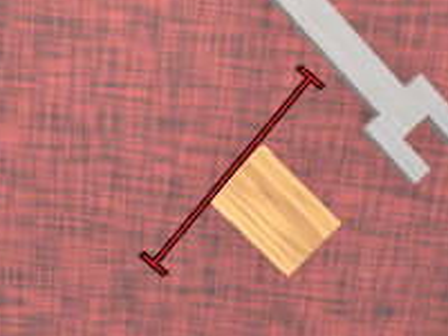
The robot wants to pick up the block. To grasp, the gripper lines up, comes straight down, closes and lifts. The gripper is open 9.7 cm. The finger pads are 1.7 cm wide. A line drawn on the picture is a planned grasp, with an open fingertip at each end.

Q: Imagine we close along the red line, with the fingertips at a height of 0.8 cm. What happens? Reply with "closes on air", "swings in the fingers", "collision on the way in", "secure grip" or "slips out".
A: secure grip
